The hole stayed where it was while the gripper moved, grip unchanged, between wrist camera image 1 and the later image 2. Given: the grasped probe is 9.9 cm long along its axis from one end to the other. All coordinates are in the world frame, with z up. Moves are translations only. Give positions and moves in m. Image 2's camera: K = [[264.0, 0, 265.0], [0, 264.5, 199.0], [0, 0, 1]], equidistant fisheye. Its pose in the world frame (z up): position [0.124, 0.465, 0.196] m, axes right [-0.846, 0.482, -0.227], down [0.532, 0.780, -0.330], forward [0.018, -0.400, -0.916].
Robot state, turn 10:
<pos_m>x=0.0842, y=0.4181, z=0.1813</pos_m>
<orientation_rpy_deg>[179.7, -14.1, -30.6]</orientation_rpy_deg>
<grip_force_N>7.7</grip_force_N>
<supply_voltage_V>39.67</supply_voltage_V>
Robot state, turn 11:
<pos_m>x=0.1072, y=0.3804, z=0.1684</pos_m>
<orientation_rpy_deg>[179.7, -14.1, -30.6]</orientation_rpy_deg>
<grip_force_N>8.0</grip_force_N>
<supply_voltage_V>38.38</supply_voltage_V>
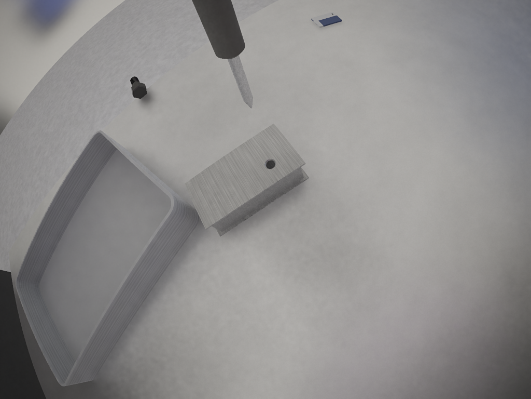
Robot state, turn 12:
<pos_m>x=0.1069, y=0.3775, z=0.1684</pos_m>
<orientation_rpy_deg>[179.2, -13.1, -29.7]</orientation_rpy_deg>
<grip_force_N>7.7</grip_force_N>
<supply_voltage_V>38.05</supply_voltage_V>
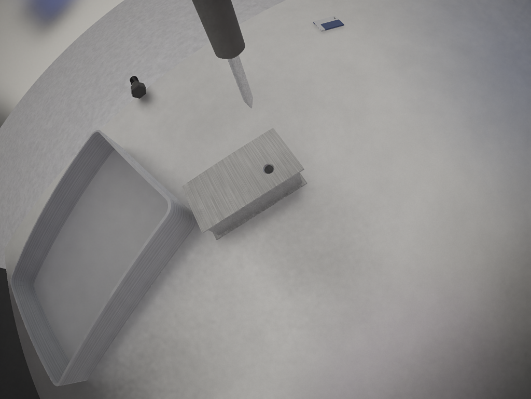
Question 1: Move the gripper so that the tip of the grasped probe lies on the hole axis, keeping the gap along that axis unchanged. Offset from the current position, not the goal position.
x=0.0059, y=-0.0024, z=0.0000
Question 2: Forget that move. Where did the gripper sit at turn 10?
x=0.0842, y=0.4181, z=0.1813
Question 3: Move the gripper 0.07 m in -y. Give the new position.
x=0.1069, y=0.3075, z=0.1684
